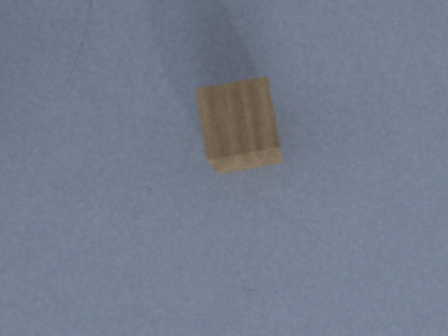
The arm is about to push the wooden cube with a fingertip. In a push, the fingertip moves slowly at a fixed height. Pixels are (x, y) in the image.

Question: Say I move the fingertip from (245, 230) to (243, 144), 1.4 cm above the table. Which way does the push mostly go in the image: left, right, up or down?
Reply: up

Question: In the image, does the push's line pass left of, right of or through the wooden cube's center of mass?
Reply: Through it

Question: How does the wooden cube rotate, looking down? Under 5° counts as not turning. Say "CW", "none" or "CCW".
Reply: none
